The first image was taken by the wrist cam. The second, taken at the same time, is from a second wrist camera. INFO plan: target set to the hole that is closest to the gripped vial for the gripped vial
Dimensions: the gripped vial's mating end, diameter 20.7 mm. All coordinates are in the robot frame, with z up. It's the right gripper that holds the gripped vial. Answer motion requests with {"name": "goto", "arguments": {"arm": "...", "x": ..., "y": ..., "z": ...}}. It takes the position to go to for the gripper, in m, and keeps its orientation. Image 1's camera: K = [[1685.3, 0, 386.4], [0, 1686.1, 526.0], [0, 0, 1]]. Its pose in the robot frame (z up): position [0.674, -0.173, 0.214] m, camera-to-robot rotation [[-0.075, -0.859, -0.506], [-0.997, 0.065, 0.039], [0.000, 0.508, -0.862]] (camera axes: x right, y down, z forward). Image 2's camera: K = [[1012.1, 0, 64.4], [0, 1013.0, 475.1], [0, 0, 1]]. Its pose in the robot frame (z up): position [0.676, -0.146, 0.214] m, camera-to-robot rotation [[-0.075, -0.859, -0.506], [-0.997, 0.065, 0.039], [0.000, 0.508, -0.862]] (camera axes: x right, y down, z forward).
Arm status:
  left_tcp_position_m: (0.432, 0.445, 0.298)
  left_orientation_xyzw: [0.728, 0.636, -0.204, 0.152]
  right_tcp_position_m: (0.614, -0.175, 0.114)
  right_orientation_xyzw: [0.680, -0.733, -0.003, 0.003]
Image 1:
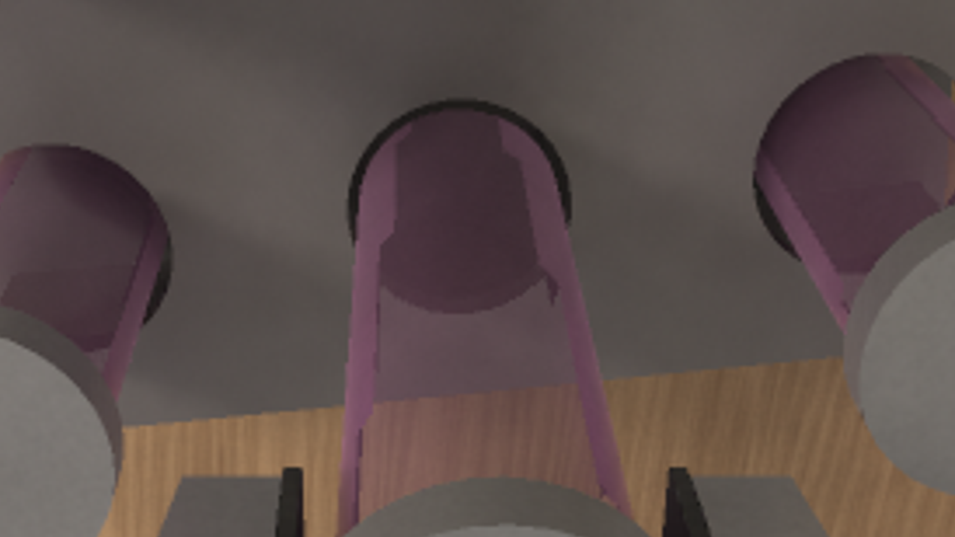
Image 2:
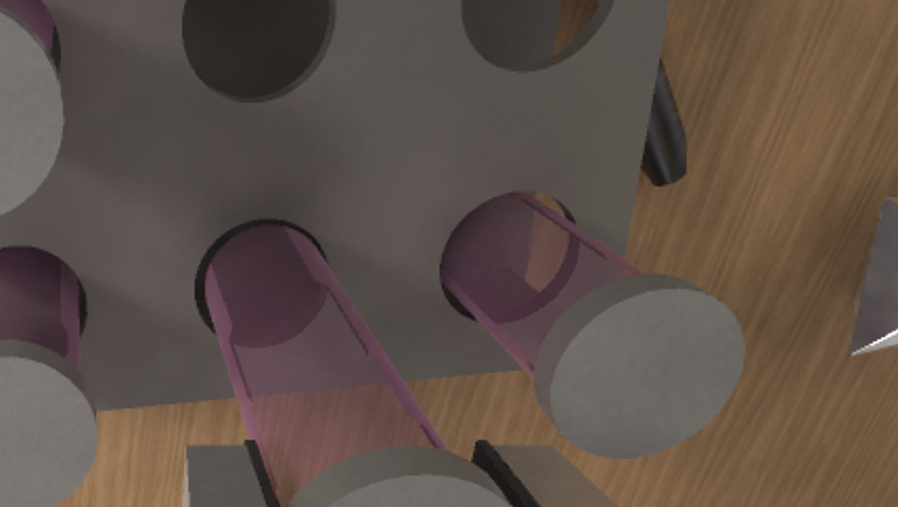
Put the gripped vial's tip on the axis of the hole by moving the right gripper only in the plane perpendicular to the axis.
{"name": "goto", "arguments": {"arm": "right", "x": 0.612, "y": -0.175, "z": 0.114}}
